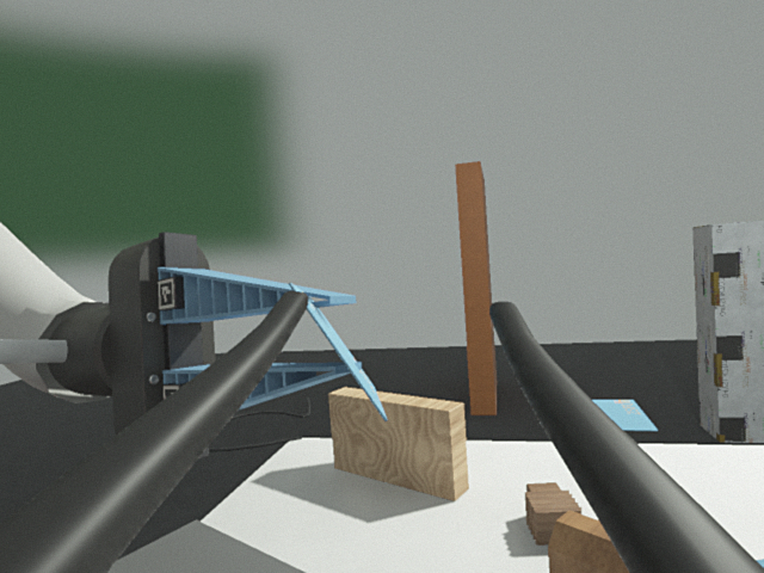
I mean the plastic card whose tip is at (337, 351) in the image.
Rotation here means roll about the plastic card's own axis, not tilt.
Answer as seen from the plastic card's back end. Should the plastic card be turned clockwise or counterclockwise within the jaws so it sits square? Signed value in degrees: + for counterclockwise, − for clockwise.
31

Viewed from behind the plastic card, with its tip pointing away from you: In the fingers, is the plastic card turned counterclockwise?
No

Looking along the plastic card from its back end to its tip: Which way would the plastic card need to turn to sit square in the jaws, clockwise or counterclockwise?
Counterclockwise

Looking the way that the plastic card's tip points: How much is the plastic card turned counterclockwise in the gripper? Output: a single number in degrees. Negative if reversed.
-31
